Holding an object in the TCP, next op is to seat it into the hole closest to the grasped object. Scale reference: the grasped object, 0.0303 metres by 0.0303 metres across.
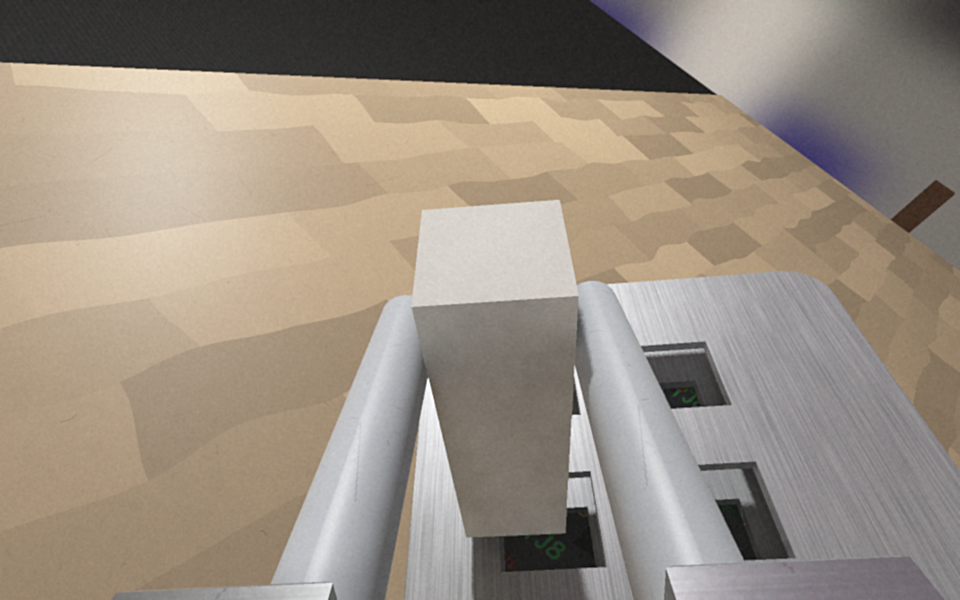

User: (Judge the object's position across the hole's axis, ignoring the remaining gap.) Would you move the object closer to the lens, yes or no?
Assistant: Yes
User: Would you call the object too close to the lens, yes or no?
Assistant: No
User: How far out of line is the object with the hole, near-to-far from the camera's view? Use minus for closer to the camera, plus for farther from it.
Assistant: +6.0 mm
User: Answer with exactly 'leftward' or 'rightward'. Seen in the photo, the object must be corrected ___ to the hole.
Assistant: rightward
